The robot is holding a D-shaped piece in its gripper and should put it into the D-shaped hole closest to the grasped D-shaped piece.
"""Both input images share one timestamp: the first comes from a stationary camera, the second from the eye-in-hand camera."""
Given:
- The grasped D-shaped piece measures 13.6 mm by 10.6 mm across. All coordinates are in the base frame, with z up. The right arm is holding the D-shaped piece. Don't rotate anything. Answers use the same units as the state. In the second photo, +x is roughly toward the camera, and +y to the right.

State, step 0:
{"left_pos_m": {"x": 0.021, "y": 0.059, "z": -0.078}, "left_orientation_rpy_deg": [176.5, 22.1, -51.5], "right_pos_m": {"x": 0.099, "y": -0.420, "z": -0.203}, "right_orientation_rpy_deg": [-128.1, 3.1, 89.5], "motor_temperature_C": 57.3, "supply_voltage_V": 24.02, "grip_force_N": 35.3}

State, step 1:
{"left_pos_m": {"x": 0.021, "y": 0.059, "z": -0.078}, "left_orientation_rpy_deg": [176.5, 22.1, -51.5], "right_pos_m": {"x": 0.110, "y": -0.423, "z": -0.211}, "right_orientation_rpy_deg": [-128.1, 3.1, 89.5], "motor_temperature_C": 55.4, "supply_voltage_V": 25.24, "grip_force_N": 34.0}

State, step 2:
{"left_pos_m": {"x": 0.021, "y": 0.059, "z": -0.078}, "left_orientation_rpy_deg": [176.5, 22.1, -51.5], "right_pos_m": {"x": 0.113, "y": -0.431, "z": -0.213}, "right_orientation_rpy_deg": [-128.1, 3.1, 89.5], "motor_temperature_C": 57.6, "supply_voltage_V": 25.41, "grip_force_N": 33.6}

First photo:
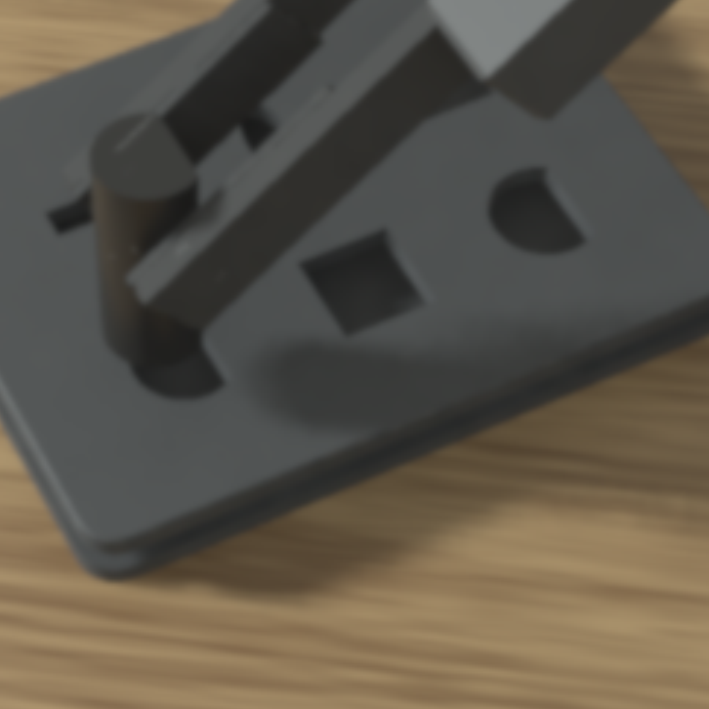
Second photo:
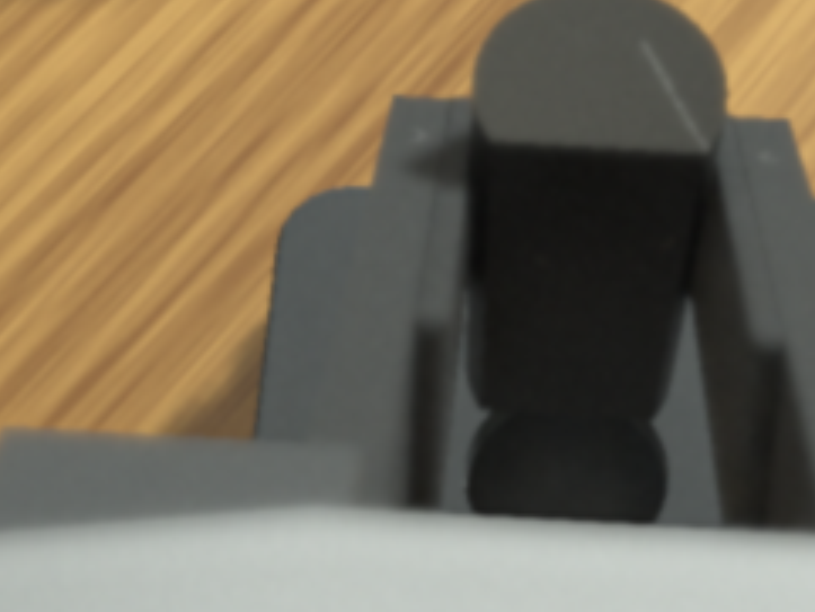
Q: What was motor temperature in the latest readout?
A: 57.6 C

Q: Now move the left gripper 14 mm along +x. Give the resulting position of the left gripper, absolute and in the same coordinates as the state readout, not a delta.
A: {"x": 0.035, "y": 0.059, "z": -0.078}

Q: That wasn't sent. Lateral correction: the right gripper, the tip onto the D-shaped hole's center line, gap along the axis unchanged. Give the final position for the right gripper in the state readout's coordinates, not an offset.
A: {"x": 0.117, "y": -0.431, "z": -0.213}
